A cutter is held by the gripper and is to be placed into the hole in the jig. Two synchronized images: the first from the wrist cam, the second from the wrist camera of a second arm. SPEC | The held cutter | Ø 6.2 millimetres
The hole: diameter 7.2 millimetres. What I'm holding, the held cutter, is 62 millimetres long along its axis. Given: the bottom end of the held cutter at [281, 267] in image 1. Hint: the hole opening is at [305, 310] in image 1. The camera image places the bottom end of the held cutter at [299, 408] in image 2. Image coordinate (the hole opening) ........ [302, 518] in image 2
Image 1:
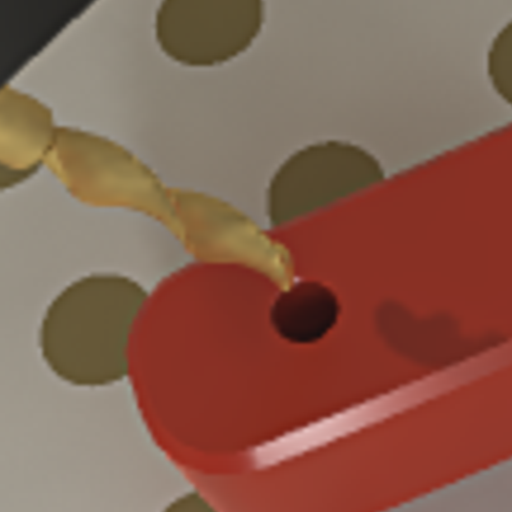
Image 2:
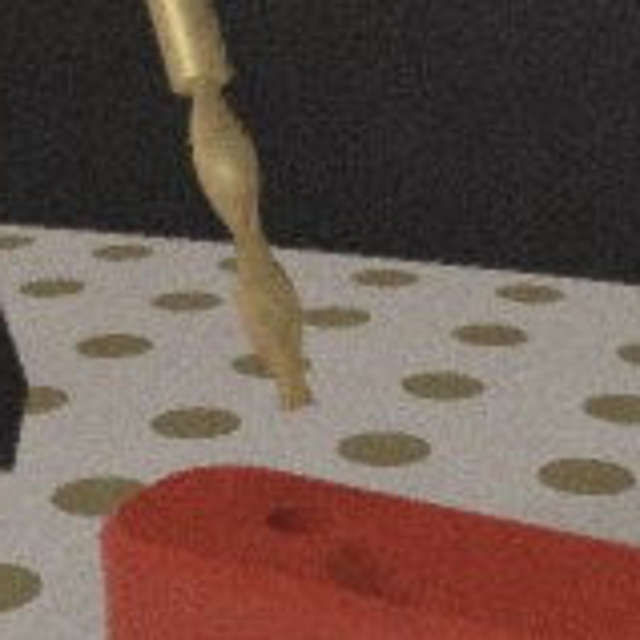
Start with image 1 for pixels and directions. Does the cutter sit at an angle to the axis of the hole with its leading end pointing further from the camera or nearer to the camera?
nearer

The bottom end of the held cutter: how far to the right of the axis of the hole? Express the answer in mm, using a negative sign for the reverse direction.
-0.1

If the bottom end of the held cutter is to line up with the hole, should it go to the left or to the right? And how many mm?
right, 0.1 mm

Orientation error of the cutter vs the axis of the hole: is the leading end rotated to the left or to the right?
right

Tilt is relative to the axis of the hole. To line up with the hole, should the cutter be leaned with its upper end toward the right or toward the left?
Its upper end should be leaned toward the right.

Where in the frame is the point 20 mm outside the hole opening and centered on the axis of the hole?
[264, 231]

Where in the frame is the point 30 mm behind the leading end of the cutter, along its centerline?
[67, 156]

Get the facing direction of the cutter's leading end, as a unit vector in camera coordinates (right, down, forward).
[0.78, 0.39, 0.49]

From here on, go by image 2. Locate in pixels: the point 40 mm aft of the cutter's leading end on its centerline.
[188, 33]

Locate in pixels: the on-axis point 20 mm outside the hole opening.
[301, 330]

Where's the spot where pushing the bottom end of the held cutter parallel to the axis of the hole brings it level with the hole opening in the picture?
[300, 518]

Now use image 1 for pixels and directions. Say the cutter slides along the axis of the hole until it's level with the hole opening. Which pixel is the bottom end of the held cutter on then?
[304, 312]
